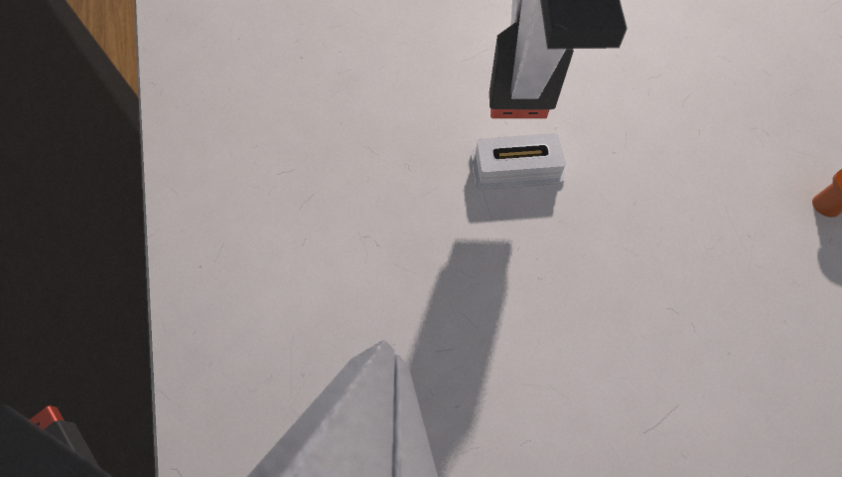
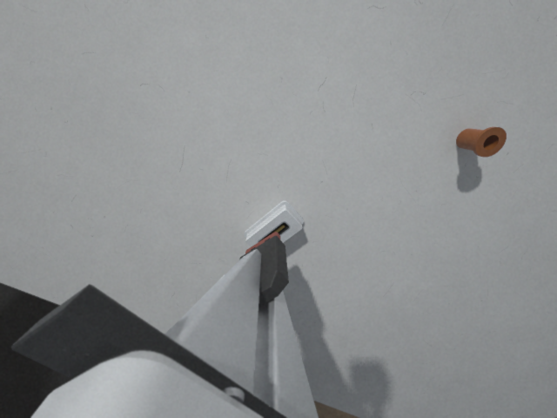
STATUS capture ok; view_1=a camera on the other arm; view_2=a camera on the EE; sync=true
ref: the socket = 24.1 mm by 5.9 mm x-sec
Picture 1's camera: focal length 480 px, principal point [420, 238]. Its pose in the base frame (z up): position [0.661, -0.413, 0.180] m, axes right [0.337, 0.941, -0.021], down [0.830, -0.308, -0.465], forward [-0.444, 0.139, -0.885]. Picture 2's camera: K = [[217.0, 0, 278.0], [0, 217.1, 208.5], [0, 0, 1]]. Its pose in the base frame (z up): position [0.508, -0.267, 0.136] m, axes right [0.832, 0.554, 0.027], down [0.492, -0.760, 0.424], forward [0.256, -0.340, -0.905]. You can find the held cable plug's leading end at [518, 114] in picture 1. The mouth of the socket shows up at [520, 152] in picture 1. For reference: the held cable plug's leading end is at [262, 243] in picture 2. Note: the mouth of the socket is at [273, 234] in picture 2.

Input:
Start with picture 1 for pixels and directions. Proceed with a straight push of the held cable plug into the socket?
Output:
No. Twist the held cable plug 6° anticlockwise, as seen from its back end. Move the held cable plug 4.7 mm to the right and 5.9 mm toward the viewer. Then push it straight in.
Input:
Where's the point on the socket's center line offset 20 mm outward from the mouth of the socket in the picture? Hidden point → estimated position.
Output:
[528, 121]
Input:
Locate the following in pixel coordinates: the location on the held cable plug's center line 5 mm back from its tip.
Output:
[520, 106]
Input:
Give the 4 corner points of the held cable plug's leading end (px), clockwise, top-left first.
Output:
[490, 109], [546, 109], [547, 119], [490, 119]
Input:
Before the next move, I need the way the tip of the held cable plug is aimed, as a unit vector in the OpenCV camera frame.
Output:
[0.02, 0.46, 0.89]
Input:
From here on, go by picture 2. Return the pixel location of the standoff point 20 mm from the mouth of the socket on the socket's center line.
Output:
[273, 252]
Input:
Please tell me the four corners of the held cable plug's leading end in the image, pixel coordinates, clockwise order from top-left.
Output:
[244, 250], [276, 230], [281, 236], [250, 256]
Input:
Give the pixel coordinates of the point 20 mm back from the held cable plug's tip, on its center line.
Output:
[261, 266]
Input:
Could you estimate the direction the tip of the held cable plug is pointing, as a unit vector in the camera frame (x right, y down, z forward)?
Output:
[-0.03, -0.42, 0.91]
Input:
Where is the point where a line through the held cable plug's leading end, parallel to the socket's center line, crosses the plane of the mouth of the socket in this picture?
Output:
[263, 230]
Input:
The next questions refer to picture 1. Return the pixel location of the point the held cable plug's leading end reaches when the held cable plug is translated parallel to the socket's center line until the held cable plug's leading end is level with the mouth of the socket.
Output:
[512, 139]
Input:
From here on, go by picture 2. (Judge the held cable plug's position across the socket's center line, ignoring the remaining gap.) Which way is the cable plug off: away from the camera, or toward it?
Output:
toward
